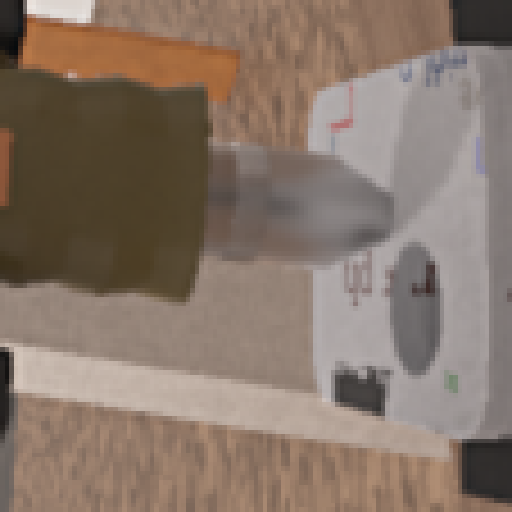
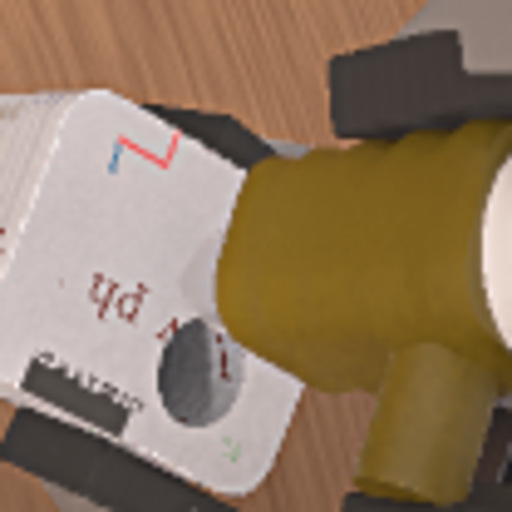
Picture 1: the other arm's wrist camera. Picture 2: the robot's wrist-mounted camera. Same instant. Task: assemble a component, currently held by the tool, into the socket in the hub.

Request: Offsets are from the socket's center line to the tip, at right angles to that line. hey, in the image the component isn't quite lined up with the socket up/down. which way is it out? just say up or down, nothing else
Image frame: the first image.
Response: up
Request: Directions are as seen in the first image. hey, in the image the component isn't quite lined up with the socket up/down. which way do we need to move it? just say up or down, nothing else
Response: down
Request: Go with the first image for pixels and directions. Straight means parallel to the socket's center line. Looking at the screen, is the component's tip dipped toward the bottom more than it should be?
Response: Yes
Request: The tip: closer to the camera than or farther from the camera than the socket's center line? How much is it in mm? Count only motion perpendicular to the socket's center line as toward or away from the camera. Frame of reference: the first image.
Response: 4.7 mm farther
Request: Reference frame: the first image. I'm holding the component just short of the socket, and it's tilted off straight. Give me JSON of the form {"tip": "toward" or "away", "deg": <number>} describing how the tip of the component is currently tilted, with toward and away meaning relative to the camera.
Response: {"tip": "toward", "deg": 3}
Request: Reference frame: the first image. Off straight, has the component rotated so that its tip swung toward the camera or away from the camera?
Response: Toward the camera
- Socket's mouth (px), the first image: (414, 309)
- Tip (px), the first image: (386, 218)
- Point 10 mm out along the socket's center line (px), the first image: (303, 312)
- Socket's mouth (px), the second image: (201, 372)
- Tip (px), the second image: (196, 284)
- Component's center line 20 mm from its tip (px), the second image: (320, 275)
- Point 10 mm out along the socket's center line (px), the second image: (258, 387)
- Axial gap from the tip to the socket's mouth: 0.4 mm
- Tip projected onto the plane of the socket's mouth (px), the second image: (194, 284)
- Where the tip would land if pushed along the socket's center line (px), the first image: (390, 218)
